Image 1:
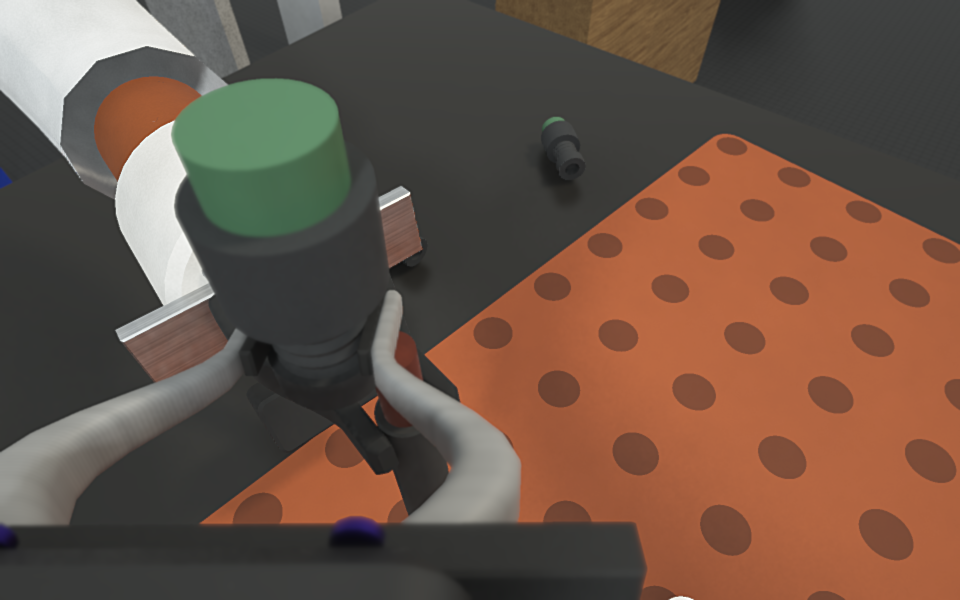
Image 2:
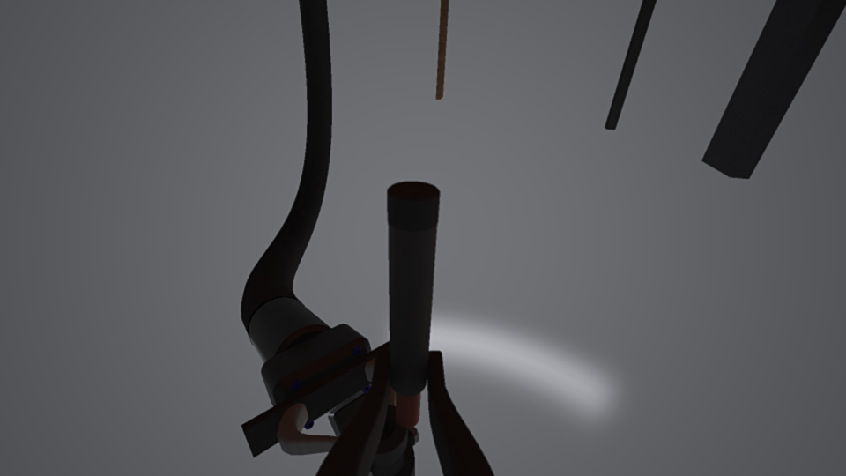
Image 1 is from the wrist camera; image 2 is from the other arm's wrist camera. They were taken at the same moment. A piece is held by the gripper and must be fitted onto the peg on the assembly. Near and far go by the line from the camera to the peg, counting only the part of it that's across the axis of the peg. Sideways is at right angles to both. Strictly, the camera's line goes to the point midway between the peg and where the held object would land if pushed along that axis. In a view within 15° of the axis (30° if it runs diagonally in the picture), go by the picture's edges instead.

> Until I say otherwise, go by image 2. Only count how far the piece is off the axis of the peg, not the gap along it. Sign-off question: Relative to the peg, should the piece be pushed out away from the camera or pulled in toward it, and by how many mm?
Out away from the camera, 3.6 mm

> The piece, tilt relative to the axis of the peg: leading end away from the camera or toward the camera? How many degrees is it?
Toward, 2°

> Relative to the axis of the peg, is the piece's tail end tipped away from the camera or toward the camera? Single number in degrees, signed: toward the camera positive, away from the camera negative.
-2
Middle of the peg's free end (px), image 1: [390, 351]
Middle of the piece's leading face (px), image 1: [333, 363]
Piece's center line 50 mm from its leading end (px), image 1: [262, 139]
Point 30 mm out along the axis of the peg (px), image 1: [362, 239]
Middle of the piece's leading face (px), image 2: [381, 427]
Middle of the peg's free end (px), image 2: [407, 416]
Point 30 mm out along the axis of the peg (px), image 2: [406, 457]
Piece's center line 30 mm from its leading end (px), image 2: [385, 465]
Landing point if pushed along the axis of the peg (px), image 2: [381, 426]
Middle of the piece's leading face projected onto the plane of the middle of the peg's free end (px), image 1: [333, 365]
